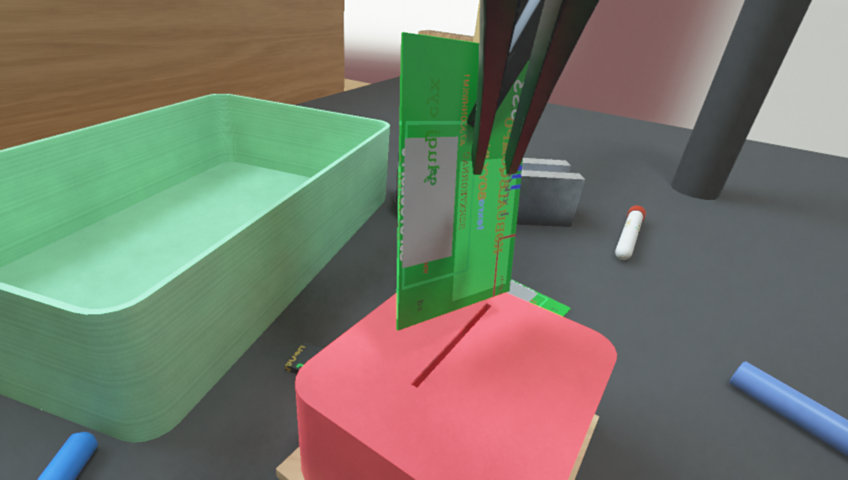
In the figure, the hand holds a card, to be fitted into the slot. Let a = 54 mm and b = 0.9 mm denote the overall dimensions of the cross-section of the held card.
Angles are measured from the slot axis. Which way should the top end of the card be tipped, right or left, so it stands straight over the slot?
It should be tipped right.
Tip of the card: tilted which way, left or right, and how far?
6° to the right
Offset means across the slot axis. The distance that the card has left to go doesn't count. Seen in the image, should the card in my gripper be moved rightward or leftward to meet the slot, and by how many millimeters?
Rightward, 1 mm
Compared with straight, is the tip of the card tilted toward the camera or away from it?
The tip is tilted 12° toward the camera.
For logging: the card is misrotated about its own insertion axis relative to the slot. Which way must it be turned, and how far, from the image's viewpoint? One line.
counterclockwise 18 degrees
